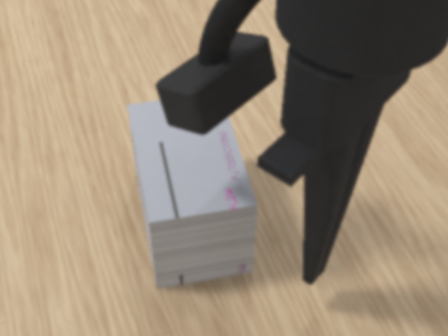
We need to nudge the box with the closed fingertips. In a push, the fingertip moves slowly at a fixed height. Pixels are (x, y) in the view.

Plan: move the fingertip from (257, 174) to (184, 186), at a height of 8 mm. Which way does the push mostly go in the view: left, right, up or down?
left

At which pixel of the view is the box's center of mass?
(189, 187)

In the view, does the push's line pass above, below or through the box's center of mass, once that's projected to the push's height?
Above it

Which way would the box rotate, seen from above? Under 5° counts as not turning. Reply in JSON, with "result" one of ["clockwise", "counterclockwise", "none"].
{"result": "counterclockwise"}
